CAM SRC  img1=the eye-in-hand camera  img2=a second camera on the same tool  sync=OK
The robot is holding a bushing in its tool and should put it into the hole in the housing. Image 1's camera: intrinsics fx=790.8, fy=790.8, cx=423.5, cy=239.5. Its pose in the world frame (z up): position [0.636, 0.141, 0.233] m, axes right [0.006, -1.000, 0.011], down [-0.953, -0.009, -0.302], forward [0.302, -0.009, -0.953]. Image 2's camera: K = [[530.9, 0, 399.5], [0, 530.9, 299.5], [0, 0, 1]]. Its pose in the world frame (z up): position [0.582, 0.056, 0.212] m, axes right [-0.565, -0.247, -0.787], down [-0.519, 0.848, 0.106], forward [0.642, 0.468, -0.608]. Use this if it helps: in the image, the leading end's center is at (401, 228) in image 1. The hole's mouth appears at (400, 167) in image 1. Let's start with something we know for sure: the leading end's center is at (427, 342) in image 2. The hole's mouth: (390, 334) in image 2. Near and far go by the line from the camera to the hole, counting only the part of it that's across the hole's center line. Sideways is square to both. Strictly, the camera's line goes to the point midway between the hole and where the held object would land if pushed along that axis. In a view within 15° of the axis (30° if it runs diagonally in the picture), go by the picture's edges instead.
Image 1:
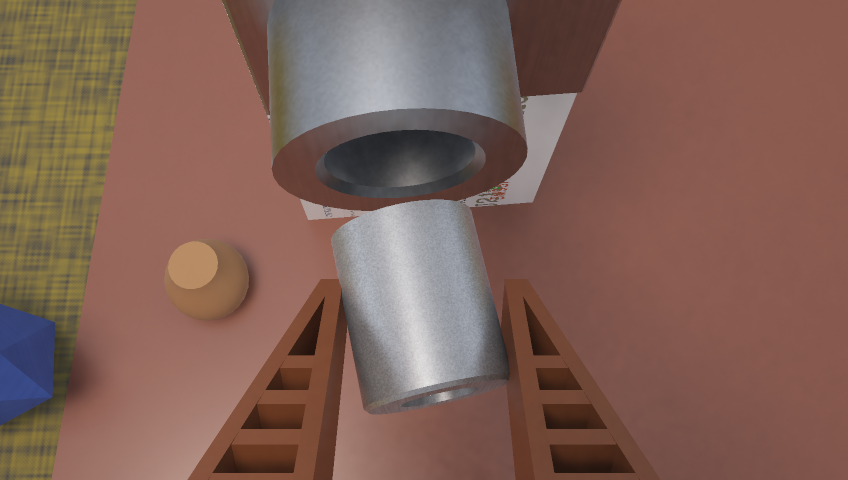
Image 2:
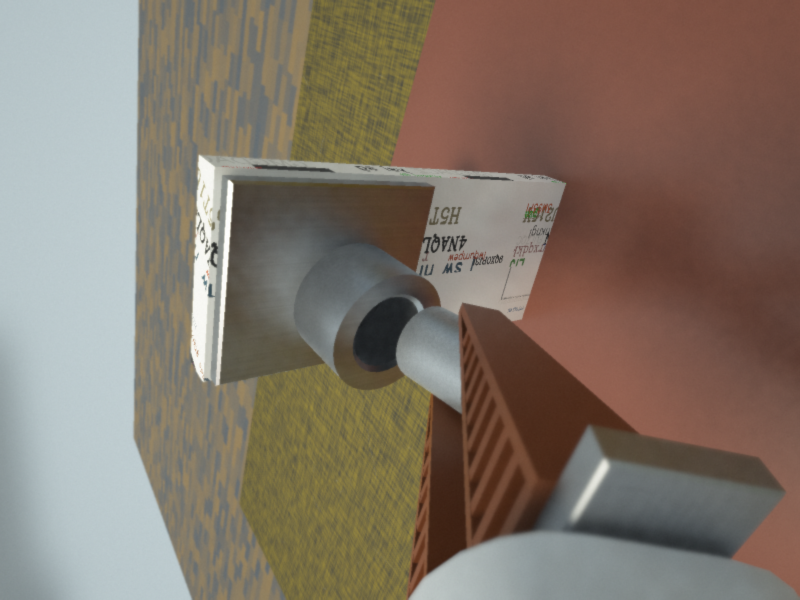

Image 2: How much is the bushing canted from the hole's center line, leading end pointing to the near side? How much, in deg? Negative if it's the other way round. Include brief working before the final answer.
If it were straight, the bushing would be seen about 52° from end-on
It's seen about 48° from end-on
Its tail end leans 52 - 48 = 4° to the near side, so its leading end points to the far side
=> -4
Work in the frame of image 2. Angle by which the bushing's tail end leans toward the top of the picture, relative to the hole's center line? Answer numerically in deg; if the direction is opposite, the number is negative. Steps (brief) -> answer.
Leading end at (427, 342)
10 mm back along its center line: (448, 355)
If it were straight, that would be at (447, 358)
The difference has a component of 3.3 px toward the top of the picture
At about 3.29 px/mm, that's 3.3 / 3.29 = 1.0 mm
Its tail end leans asin(1.0 / 10) = 6° that way, so its leading end points toward the bottom of the picture
=> 6
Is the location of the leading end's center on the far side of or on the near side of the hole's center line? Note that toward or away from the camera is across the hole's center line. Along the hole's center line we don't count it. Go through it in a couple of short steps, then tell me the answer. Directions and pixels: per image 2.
Image 2: leading end at (427, 342), hole at (390, 334)
Image 1: leading end at (401, 228), hole at (400, 167)
Let g be the gap along the axis, d the offset away from image 2's camera, and s the offset downward in image 2
s ≈ -5.3 mm
In image 2 it looks 10.6 mm out along the axis: 0.75 g + 0.66 d + 0.01 s = 10.6
In image 1 it looks -0.7 mm across the axis (right is positive): -0.62 d - 0.79 s = -0.7
Solving: g = 7.3 mm, d = 7.9 mm
=> Far side
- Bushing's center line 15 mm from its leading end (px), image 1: (420, 312)
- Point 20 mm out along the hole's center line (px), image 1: (411, 286)
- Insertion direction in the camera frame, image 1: [-0.09, -0.95, 0.30]
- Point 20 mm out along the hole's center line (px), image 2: (430, 367)
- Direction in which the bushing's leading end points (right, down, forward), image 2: [-0.60, -0.32, 0.73]
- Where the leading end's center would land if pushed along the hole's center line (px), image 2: (413, 331)
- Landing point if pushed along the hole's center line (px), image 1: (398, 188)
